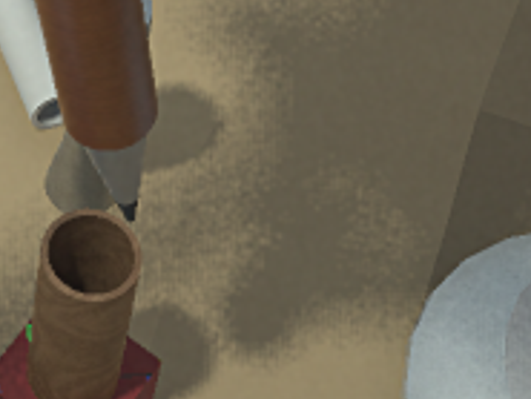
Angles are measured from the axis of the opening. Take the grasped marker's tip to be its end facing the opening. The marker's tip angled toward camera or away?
away

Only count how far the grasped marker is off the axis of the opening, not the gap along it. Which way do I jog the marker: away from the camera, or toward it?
away

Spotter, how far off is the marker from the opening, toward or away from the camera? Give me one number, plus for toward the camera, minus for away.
+3.2 mm

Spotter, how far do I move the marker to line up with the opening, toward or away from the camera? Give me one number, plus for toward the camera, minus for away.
-3.2 mm

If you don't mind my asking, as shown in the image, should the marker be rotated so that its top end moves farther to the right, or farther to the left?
Its top end should move 11° farther to the right.

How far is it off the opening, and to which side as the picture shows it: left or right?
5.9 mm to the right

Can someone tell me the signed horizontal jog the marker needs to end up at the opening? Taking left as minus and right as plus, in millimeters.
-5.9 mm

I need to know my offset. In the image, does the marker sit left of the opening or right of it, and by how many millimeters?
Right of it, 5.9 mm
